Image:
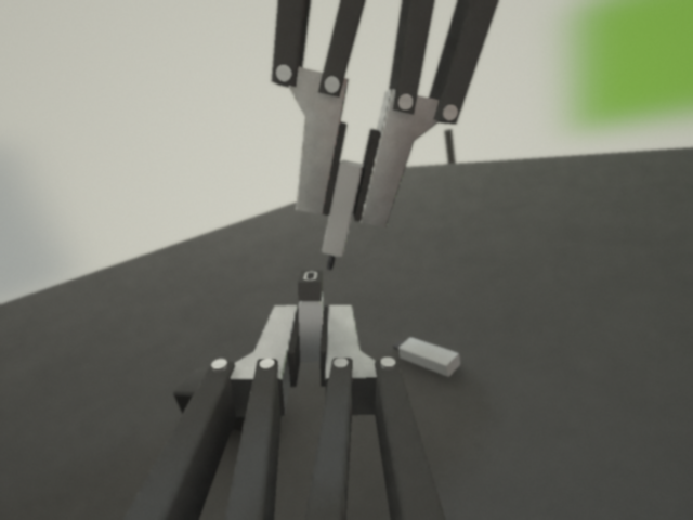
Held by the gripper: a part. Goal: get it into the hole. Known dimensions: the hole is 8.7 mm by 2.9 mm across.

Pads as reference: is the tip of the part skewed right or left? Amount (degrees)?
0 degrees
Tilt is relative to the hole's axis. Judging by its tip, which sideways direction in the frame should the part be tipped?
Right
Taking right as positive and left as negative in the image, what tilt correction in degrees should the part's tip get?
12°
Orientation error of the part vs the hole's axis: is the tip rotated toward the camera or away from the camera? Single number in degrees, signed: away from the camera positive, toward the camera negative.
6
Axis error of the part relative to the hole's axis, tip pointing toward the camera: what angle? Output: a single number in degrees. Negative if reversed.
-6
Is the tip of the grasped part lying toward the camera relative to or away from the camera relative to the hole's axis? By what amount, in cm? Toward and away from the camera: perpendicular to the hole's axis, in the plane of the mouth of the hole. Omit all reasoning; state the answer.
Away, 0.3 cm
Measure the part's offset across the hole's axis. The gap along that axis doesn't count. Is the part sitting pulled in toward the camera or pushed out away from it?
Pushed out away from the camera, 3 mm.
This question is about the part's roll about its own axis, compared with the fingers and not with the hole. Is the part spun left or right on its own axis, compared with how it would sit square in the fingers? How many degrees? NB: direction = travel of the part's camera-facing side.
Left, 7 degrees
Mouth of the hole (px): [310, 275]
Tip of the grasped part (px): [330, 266]
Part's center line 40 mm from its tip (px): [351, 166]
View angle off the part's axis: 68 degrees
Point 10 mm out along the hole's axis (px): [309, 251]
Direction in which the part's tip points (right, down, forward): [-0.21, 0.91, 0.35]
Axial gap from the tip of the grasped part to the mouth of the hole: 0.3 cm
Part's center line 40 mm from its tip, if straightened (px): [328, 162]
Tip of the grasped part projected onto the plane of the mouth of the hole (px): [330, 273]
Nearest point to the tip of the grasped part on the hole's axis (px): [310, 268]
